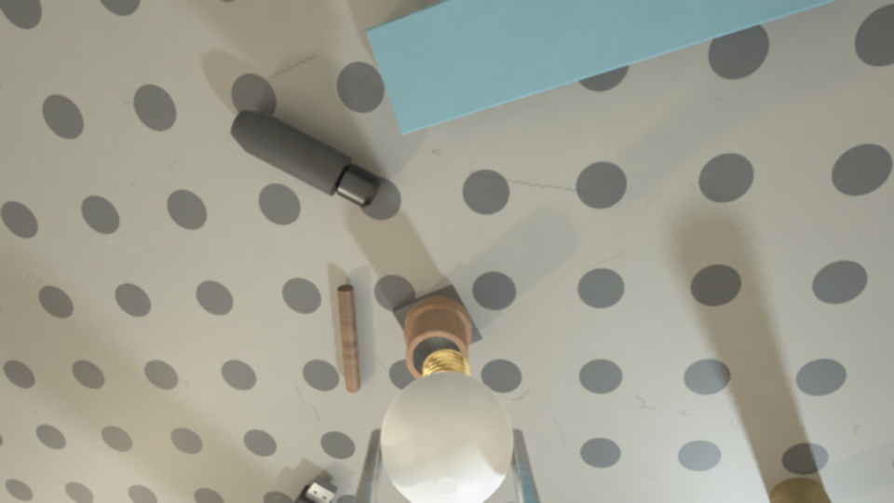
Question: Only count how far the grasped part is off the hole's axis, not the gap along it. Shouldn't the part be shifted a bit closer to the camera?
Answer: No
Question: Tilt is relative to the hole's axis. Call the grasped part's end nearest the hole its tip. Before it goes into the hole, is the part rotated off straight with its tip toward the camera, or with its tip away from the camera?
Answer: It's rotated with its tip away from the camera.
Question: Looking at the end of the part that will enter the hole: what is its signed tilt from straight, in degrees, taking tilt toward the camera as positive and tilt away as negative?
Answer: -2.2°
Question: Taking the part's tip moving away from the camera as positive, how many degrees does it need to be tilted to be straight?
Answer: -2.2°
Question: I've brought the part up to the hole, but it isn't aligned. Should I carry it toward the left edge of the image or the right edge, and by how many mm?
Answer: The left edge, 3 mm
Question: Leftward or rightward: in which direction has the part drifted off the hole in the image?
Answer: Rightward
